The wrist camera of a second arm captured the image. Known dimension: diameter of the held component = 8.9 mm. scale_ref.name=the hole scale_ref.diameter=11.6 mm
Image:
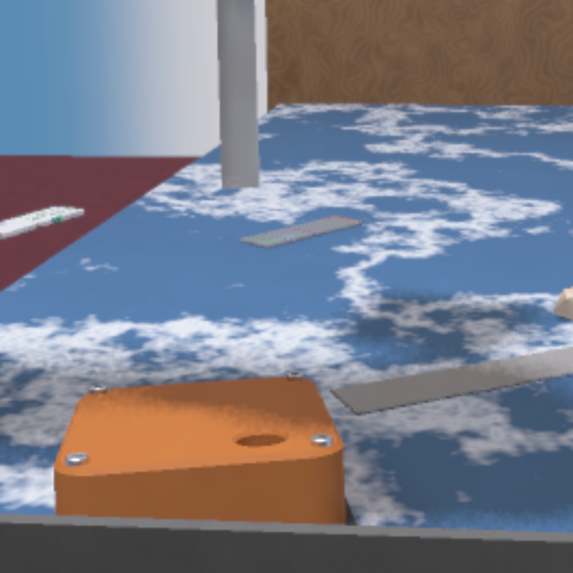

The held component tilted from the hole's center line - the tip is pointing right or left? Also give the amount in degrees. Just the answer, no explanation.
0°
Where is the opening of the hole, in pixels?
(260, 438)
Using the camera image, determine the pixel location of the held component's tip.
(240, 187)
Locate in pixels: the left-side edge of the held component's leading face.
(221, 188)
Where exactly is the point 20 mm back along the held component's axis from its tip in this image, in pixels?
(238, 102)
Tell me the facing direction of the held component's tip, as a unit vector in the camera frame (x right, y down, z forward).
[0.03, 1.00, -0.04]
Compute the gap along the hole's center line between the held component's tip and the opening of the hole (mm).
58.6
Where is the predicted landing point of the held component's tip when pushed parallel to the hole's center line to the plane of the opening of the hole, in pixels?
(247, 438)
